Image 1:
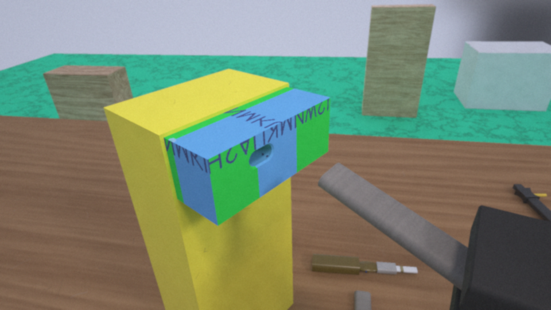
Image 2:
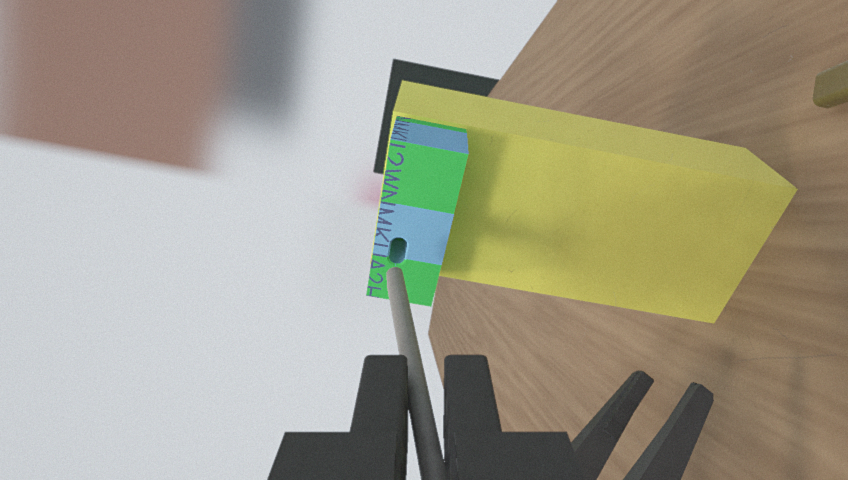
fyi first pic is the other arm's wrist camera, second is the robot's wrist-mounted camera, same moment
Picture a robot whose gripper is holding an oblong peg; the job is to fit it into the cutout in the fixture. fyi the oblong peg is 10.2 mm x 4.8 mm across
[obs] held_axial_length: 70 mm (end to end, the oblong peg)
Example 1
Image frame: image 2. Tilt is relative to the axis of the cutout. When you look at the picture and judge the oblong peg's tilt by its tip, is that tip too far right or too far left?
The tip is too far left.
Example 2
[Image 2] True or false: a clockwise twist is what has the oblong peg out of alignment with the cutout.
False
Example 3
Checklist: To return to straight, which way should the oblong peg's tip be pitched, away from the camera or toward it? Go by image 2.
The tip should be pitched 3.2° away from the camera.
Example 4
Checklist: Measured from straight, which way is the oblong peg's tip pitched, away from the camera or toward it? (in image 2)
The tip is pitched 3.2° toward the camera.
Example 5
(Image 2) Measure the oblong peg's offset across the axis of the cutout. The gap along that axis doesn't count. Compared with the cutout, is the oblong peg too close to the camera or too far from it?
Too close
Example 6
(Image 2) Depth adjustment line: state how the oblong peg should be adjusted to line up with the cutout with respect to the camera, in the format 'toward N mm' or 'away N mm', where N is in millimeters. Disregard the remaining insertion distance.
away 4.8 mm
